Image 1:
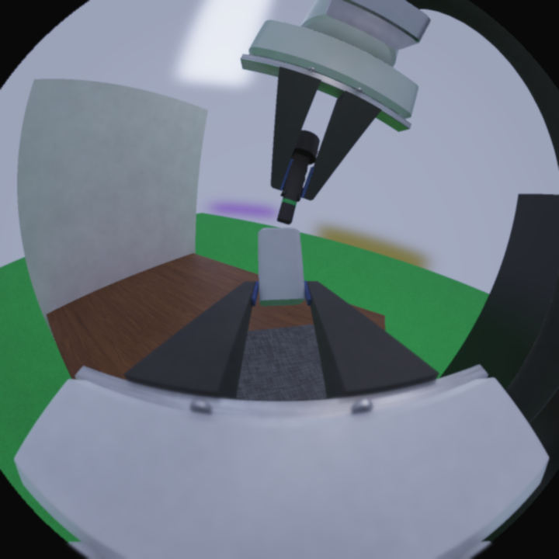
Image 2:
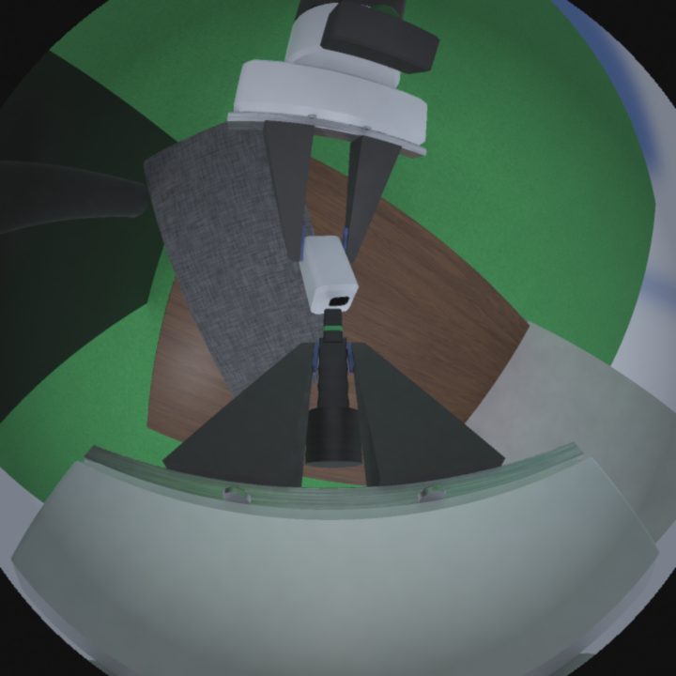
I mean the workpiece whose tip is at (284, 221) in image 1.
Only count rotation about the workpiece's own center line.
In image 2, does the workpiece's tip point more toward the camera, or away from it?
Away
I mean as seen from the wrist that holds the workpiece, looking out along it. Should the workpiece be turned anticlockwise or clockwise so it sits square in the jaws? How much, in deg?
0°
